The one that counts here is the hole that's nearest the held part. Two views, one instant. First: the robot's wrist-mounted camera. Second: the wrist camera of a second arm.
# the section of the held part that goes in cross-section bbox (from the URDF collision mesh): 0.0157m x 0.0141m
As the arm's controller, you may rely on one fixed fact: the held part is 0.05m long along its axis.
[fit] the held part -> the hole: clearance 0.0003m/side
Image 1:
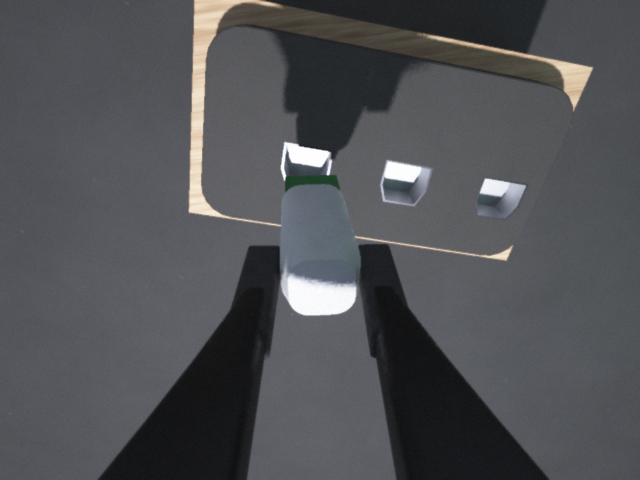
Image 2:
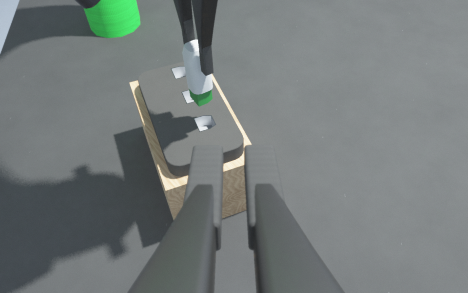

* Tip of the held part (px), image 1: (311, 196)
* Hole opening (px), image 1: (305, 167)
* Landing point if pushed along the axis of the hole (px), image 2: (204, 120)
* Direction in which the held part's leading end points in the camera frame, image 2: [0.04, 0.68, 0.73]

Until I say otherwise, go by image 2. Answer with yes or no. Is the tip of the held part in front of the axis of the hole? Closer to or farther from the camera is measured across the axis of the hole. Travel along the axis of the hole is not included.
No

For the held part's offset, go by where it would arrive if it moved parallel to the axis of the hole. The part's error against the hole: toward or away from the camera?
Away
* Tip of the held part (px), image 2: (202, 98)

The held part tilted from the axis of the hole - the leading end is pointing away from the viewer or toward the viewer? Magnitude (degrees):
3.3 degrees toward
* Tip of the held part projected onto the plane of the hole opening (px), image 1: (311, 169)
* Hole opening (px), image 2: (205, 122)
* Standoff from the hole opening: 26.0 mm
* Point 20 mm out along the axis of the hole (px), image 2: (203, 105)

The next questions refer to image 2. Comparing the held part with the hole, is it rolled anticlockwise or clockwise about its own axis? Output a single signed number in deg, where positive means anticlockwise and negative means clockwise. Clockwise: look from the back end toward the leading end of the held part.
10.4

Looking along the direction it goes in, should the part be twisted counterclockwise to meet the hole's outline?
No.
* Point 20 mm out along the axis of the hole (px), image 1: (304, 187)
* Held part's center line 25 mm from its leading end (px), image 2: (198, 73)
